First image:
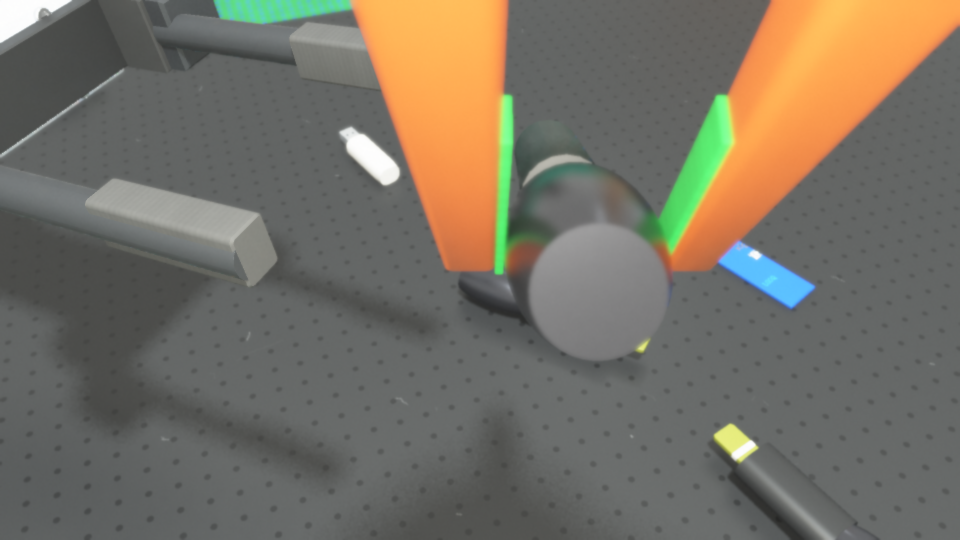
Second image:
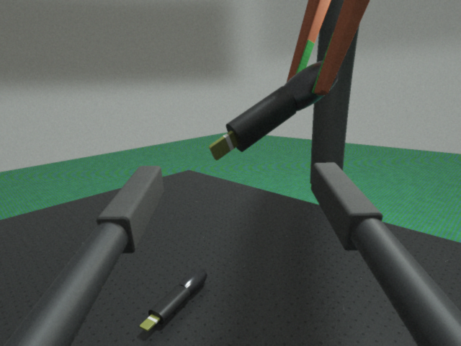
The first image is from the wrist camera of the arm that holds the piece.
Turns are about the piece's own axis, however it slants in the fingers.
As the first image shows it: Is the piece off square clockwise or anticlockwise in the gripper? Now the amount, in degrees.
17.8° anticlockwise
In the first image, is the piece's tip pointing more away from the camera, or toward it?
Away
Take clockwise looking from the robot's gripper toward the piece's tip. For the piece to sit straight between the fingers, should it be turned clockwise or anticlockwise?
Clockwise
